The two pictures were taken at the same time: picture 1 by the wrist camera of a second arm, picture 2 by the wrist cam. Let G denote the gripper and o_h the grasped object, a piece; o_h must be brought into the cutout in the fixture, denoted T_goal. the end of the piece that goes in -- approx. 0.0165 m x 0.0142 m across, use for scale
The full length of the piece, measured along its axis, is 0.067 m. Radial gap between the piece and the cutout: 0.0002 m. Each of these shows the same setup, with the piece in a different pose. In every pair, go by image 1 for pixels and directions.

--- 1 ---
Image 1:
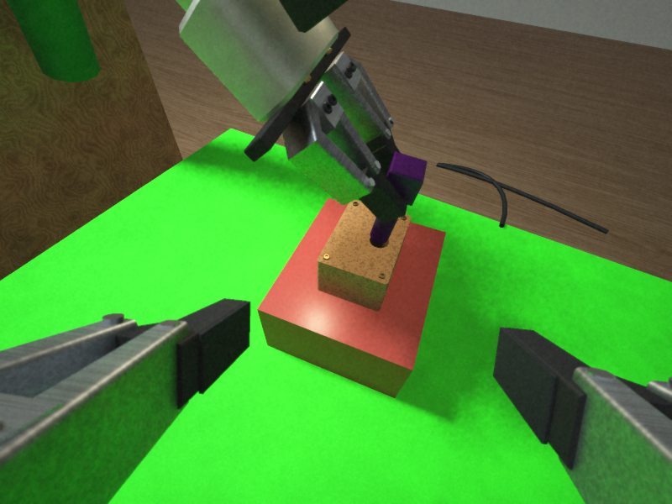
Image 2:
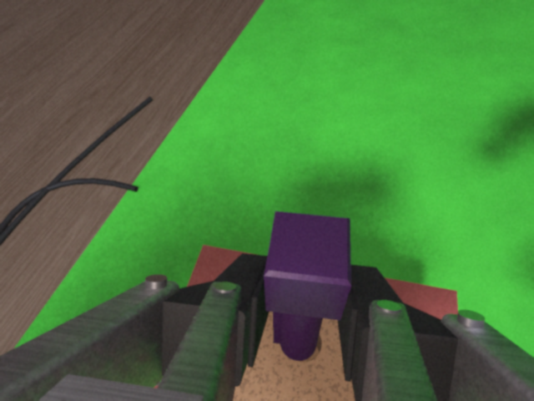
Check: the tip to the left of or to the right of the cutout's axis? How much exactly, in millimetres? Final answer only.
left, 0.8 mm
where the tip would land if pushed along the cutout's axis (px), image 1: (378, 238)

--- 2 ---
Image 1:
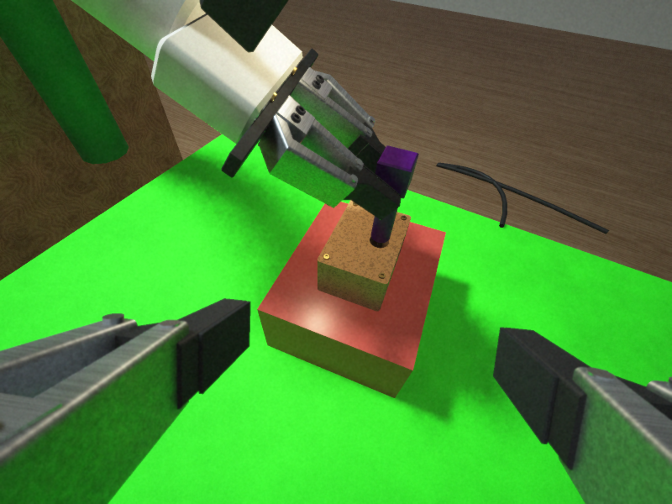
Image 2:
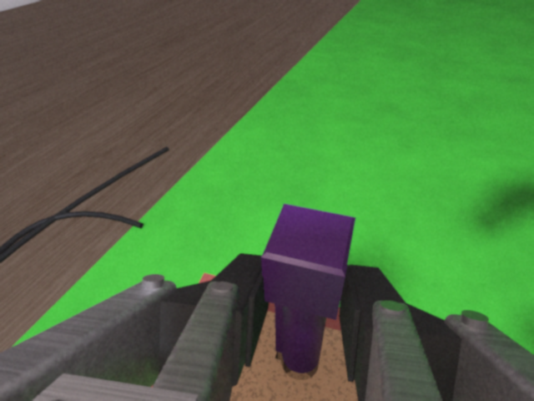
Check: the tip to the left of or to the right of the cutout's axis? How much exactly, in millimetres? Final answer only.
0.0 mm
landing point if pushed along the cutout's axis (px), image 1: (379, 240)

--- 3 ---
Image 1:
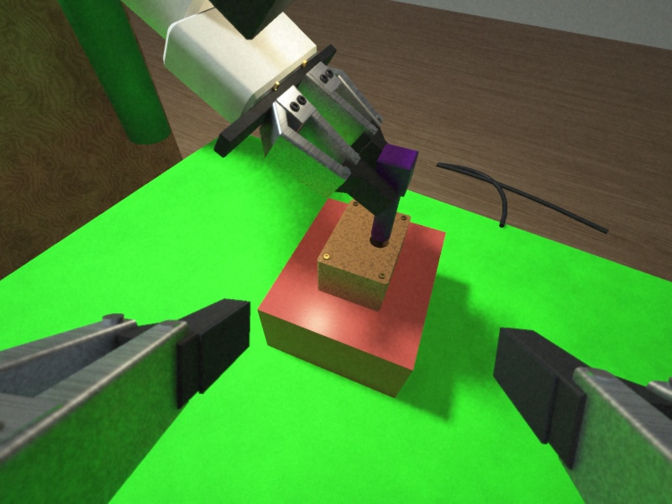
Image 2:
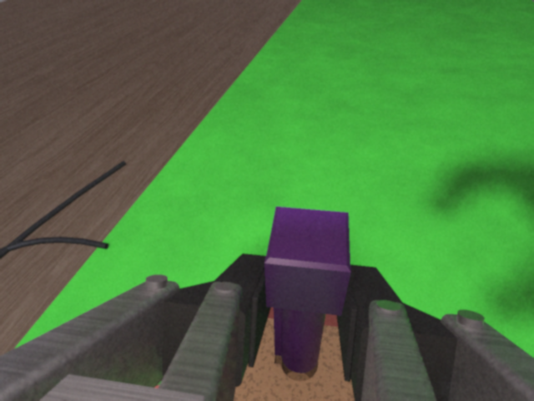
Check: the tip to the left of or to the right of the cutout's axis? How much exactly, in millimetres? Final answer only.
0.0 mm
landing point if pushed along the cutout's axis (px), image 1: (379, 240)

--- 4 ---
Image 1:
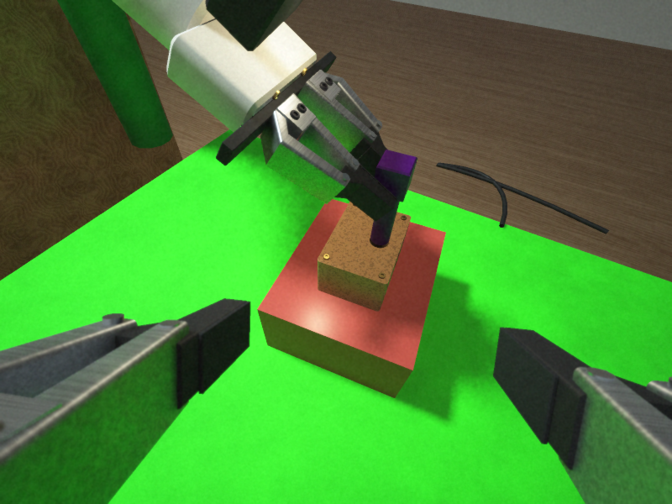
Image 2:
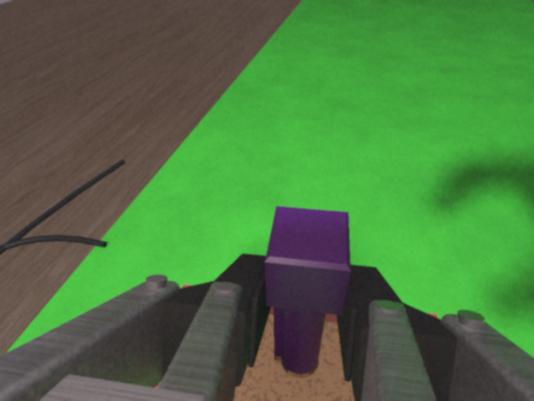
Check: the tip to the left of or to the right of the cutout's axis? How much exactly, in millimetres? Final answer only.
0.0 mm
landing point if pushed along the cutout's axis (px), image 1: (379, 240)

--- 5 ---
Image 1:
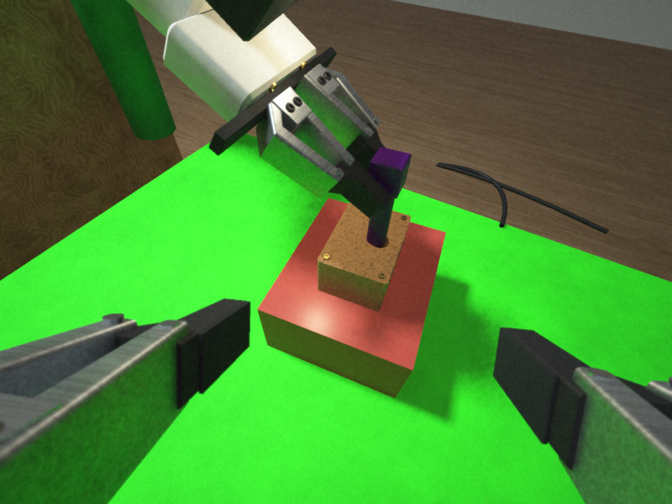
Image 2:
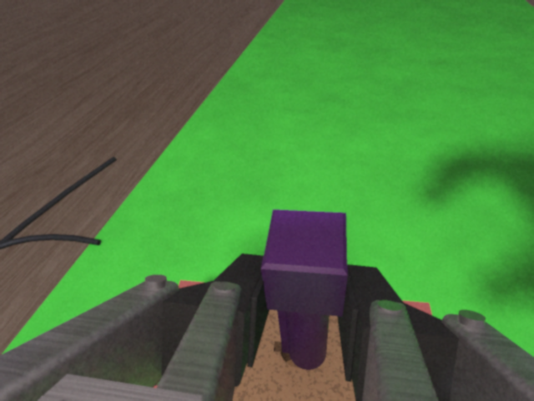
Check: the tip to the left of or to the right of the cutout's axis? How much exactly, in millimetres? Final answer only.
left, 2.6 mm
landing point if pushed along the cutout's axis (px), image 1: (375, 243)

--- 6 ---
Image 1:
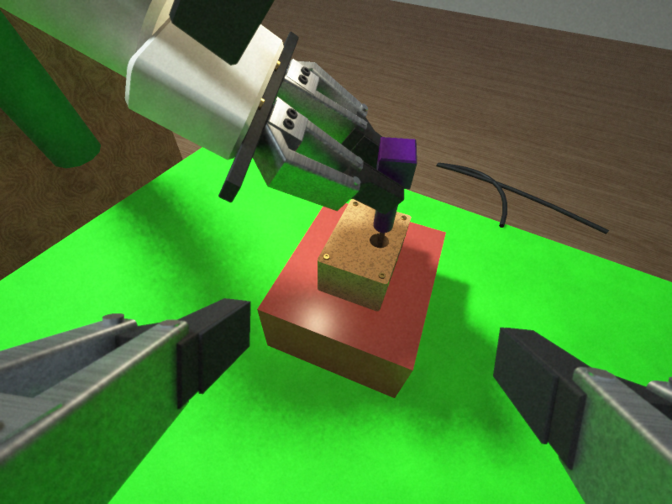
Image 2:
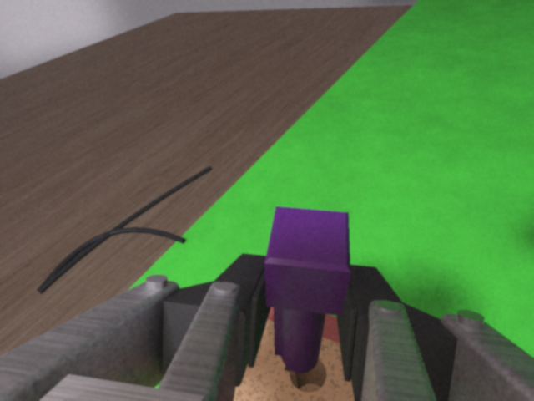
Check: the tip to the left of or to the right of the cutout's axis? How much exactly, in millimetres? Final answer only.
right, 0.2 mm
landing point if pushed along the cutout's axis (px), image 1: (380, 238)
